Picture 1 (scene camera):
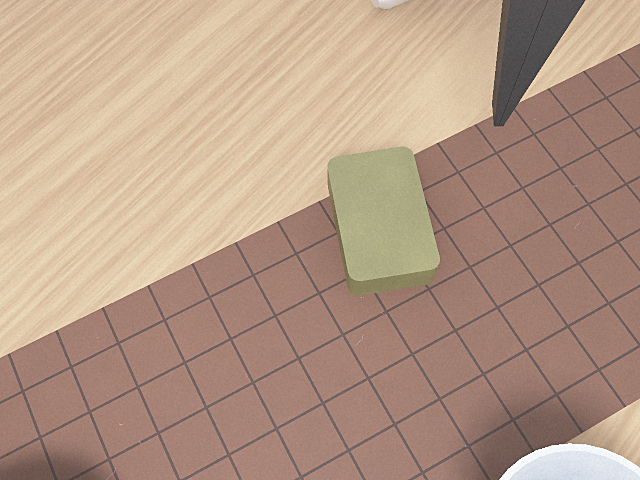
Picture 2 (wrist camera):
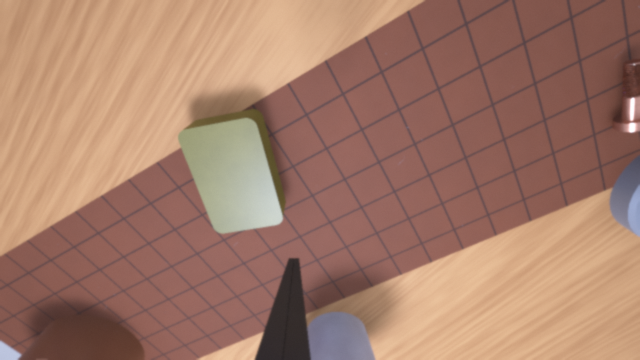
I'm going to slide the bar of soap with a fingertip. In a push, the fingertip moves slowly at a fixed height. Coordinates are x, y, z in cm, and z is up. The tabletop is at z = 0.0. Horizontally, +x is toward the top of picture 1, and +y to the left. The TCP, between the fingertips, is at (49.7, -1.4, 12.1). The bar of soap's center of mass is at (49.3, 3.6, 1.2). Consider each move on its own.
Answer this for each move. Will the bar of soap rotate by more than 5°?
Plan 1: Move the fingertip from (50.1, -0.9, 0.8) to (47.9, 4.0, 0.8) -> Yes.
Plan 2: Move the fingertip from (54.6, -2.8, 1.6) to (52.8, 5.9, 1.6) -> Yes.
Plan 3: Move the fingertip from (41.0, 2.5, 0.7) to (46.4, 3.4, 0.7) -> No.
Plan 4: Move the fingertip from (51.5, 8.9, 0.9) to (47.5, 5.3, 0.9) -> Yes.
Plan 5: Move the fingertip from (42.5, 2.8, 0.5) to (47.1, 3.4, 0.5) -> No.
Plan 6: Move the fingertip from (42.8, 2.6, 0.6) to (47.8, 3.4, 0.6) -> No.
